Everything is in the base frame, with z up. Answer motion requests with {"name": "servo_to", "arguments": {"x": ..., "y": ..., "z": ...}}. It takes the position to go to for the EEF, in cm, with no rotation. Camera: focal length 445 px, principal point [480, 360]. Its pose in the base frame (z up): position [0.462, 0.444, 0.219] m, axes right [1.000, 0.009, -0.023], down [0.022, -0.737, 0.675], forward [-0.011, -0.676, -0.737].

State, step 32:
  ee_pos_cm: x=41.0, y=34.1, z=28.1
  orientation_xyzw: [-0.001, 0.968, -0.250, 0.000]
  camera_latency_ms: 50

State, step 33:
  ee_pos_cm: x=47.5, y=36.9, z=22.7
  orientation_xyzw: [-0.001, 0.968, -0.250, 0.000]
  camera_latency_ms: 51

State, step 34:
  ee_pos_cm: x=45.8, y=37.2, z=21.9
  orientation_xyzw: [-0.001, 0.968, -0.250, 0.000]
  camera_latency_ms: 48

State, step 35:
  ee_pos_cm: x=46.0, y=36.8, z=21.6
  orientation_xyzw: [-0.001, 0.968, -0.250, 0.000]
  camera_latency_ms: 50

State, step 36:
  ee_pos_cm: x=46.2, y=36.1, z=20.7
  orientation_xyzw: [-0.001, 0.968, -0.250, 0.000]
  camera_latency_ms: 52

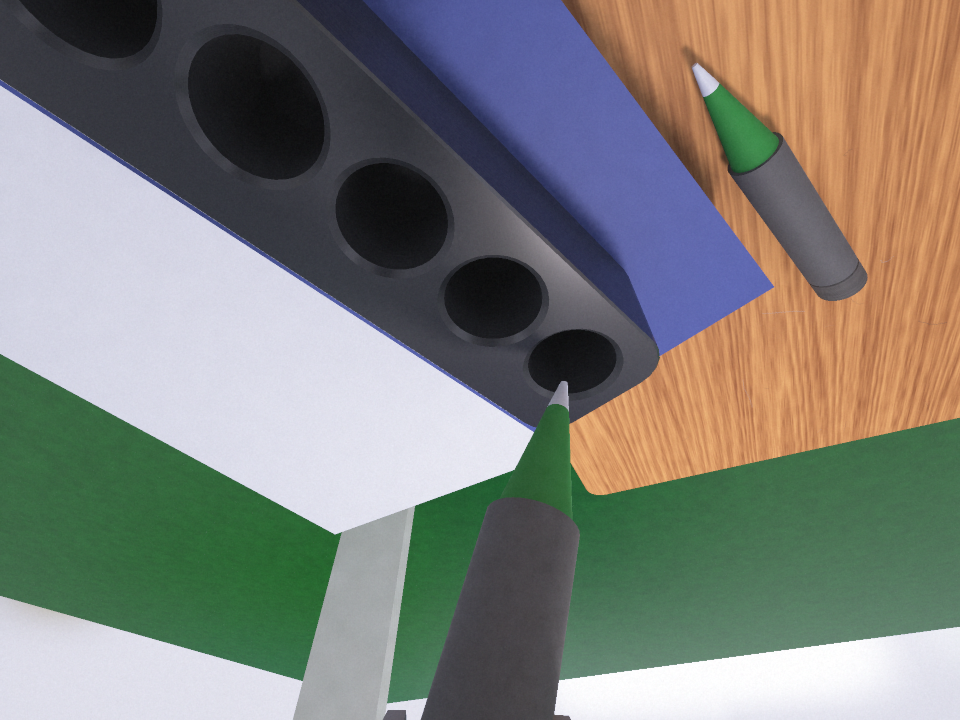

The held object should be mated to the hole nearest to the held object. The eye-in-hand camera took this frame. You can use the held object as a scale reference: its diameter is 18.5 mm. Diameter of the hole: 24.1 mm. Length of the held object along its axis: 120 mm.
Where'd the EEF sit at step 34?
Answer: x=45.8, y=37.2, z=21.9
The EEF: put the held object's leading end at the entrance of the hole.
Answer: {"name": "servo_to", "arguments": {"x": 46.6, "y": 35.9, "z": 19.9}}
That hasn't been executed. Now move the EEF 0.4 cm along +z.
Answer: {"name": "servo_to", "arguments": {"x": 46.2, "y": 36.1, "z": 21.1}}
